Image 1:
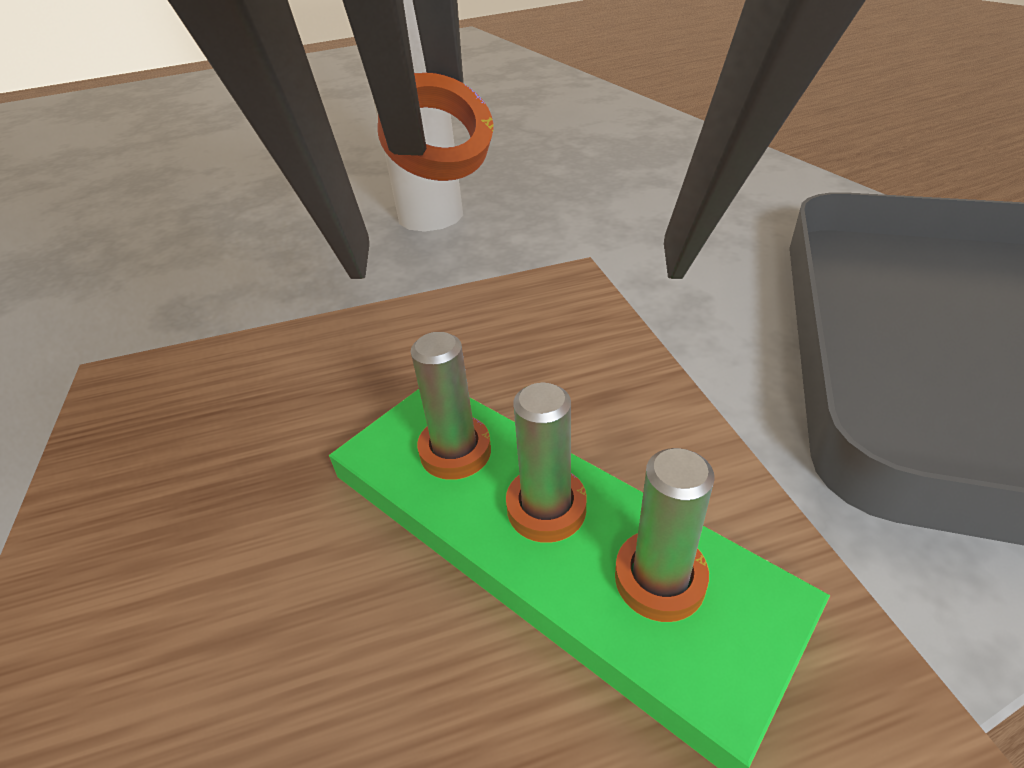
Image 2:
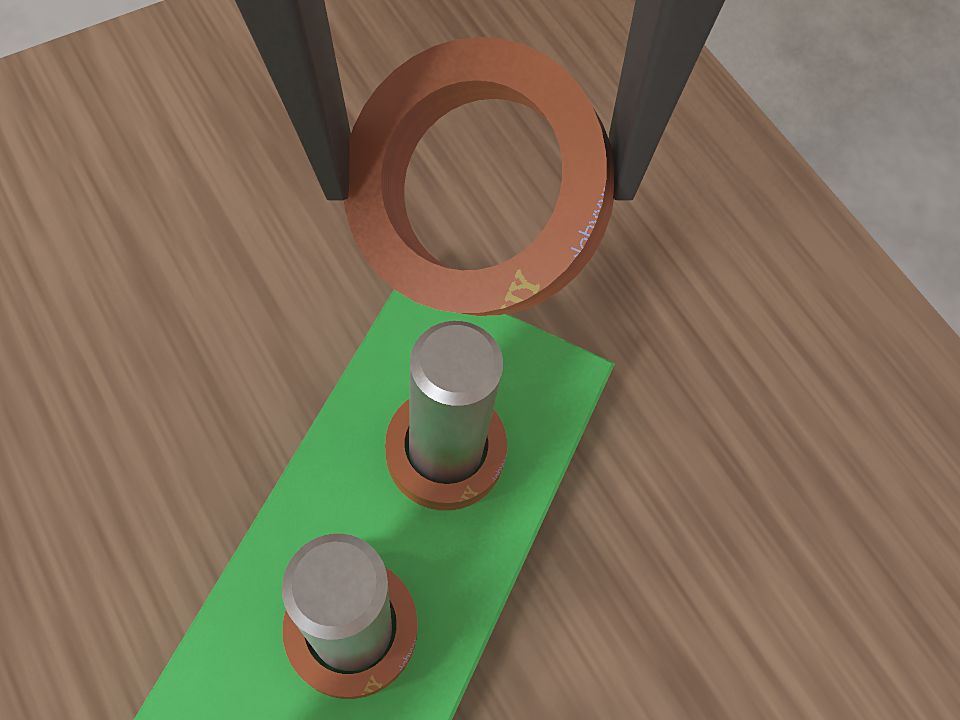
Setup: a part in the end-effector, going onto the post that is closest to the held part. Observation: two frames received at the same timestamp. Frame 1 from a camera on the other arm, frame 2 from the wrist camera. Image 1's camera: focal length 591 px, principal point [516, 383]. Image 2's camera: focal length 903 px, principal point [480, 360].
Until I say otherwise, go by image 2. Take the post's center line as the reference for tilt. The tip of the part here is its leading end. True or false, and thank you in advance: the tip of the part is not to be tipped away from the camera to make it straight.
True
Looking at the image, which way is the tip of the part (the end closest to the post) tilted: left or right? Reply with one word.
right
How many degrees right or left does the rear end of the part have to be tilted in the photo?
17° right.
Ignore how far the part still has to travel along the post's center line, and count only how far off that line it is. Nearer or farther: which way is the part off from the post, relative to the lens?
Nearer
